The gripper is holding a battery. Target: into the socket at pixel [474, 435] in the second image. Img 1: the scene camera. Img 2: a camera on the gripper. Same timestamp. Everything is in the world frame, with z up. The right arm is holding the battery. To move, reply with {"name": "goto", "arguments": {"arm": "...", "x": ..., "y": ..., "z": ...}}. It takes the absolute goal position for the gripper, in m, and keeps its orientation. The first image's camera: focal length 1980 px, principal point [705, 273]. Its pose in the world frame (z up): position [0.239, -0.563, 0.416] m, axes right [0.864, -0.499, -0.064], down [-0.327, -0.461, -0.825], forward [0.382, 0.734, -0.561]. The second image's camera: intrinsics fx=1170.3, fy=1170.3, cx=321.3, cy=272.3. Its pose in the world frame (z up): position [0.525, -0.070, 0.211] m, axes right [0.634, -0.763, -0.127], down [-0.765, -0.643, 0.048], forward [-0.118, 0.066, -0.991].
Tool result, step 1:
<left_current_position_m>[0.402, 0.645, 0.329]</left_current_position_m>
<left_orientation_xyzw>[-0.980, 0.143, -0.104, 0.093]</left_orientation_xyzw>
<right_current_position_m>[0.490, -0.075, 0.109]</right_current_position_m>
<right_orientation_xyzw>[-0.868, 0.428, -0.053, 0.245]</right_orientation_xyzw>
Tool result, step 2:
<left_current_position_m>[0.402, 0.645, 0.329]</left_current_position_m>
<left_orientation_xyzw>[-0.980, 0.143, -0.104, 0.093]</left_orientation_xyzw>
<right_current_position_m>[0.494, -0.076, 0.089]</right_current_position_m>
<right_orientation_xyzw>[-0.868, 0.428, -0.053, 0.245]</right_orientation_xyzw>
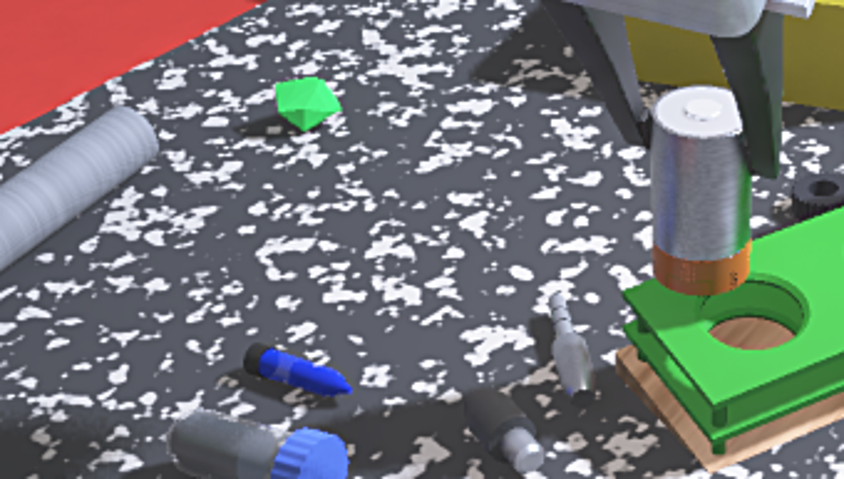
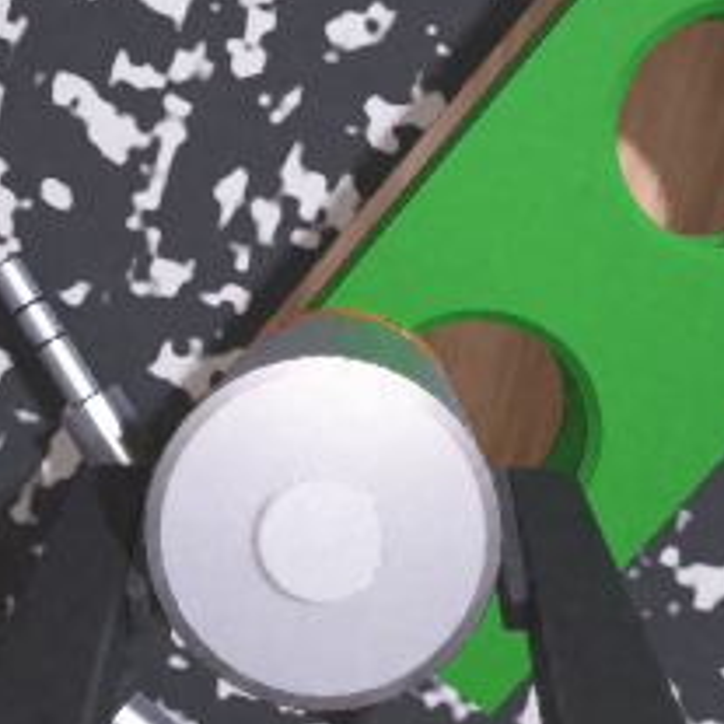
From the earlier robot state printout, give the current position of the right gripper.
[0.494, -0.076, 0.089]
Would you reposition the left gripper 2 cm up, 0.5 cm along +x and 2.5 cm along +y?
{"name": "goto", "arguments": {"arm": "left", "x": 0.407, "y": 0.670, "z": 0.349}}
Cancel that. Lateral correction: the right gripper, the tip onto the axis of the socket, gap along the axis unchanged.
{"name": "goto", "arguments": {"arm": "right", "x": 0.503, "y": -0.094, "z": 0.086}}
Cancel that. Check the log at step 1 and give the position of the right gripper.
[0.490, -0.075, 0.109]
